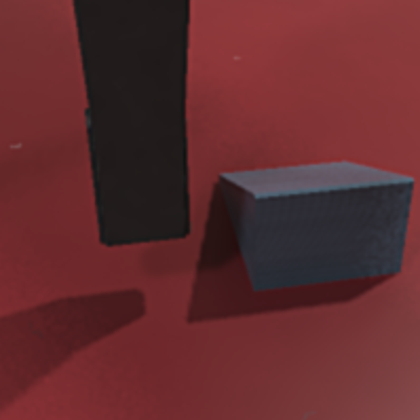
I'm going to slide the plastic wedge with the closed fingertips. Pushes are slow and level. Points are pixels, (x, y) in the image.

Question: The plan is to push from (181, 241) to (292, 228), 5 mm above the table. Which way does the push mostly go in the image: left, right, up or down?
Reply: right

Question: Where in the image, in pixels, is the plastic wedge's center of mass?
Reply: (312, 209)

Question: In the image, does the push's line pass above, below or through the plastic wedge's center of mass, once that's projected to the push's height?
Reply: Through it

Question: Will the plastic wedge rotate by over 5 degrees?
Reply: No.
